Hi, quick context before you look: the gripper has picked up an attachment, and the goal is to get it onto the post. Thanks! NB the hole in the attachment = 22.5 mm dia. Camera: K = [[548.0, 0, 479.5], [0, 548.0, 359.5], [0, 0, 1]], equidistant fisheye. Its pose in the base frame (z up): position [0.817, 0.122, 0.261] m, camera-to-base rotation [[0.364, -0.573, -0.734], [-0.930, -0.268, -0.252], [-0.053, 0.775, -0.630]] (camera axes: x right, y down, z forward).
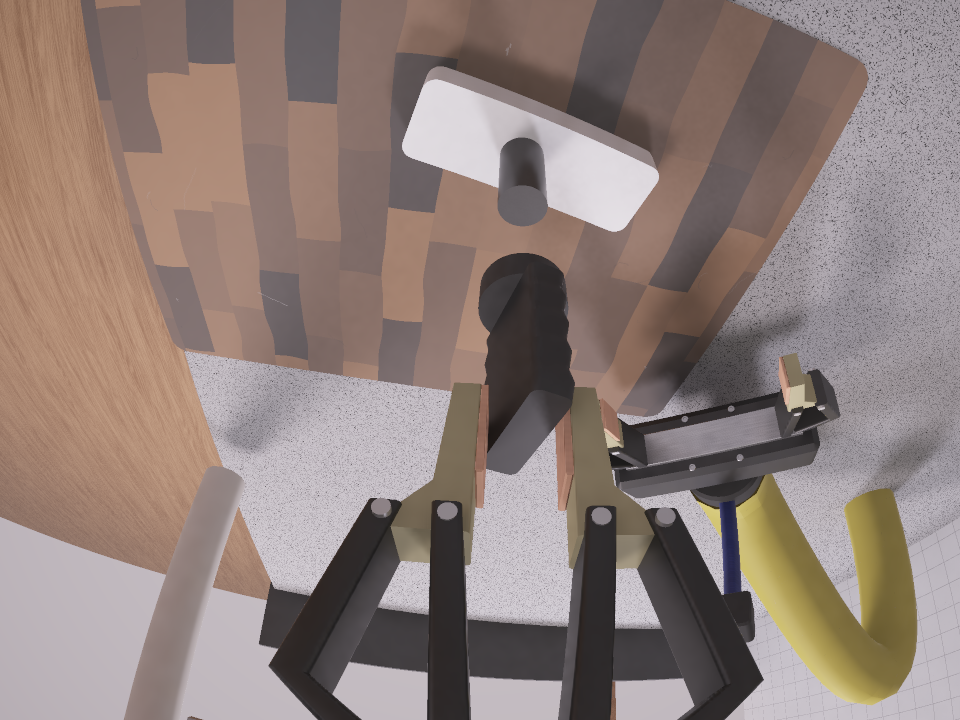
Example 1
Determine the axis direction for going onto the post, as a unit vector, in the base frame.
[0.00, 0.00, -1.00]

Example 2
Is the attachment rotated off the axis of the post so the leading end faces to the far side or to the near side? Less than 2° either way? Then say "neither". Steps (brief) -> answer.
Leading end at x=523, y=288
50 mm back along its center line: x=523, y=388
If it were straight, that would be at x=522, y=401
The difference has a component of 11.9 px to the near side
At about 1.93 px/mm, that's 11.9 / 1.93 = 6.2 mm
Its tail end leans asin(6.2 / 50) = 7° that way, so its leading end points to the far side
Answer: Far side

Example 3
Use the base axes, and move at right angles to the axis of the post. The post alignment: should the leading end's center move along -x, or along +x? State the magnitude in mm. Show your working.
Move right ≈ 0.0 mm, along [0.42, -0.91, 0.00]
Move to the far side ≈ 0.0 mm, along [-0.91, -0.42, 0.00]
x: 0.0 × 0.42 + 0.0 × -0.91 = 0.0 mm
Answer: 0.0 mm

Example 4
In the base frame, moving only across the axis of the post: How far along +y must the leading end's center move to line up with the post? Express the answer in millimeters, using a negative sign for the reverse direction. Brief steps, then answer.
Move right ≈ 0.0 mm, along [0.42, -0.91, 0.00]
Move to the far side ≈ 0.0 mm, along [-0.91, -0.42, 0.00]
y: 0.0 × -0.91 + 0.0 × -0.42 = 0.0 mm
Answer: 0.0

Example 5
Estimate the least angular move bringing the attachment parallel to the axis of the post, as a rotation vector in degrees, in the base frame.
[3, -7, 0]

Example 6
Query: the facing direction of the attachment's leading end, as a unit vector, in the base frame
[-0.11, -0.05, -0.99]

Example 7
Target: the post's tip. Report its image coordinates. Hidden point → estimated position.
x=522, y=206

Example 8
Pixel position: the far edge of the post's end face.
x=522, y=226

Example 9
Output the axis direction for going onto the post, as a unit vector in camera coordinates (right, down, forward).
[0.05, -0.77, 0.63]

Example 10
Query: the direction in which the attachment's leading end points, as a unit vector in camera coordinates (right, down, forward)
[0.06, -0.69, 0.72]

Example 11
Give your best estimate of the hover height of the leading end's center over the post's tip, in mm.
52.3 mm

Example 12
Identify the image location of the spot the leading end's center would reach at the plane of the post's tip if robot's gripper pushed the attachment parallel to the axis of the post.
x=522, y=206

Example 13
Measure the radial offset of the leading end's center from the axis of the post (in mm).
0.0 mm
